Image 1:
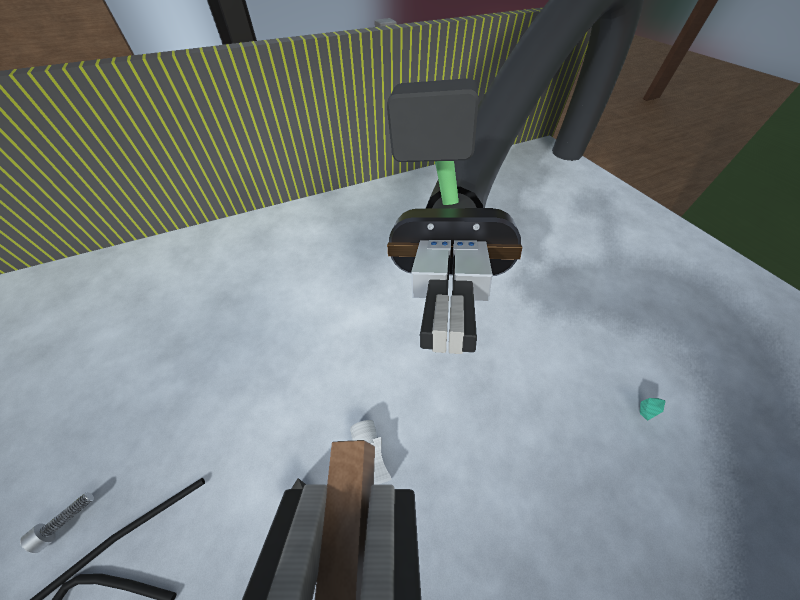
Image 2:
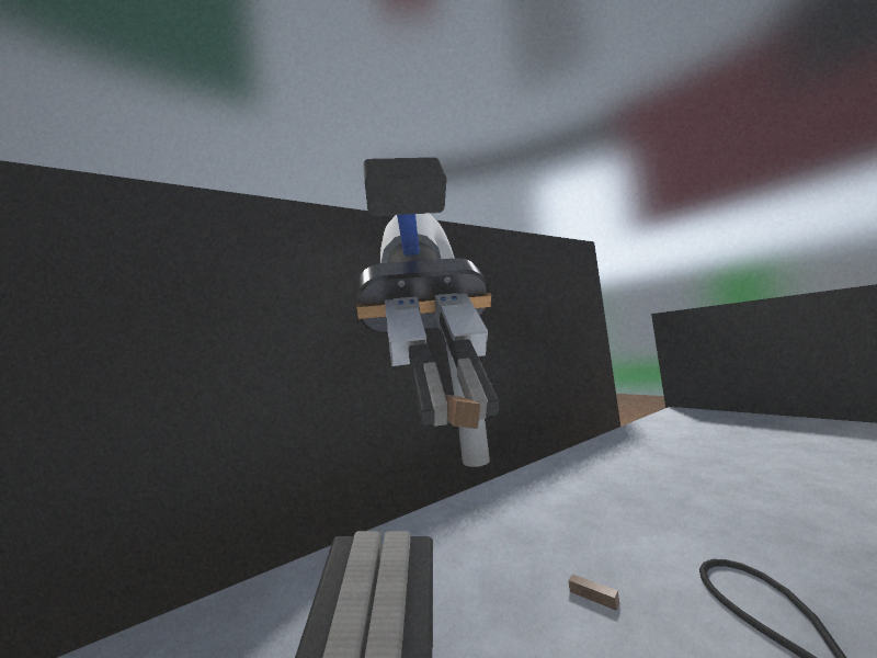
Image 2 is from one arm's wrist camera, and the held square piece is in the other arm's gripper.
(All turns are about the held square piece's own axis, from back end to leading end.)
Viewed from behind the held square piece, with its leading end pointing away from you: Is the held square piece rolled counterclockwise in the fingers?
Yes
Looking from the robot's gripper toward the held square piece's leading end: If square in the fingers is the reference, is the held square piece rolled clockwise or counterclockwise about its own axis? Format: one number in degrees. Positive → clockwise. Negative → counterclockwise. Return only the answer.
-14.4
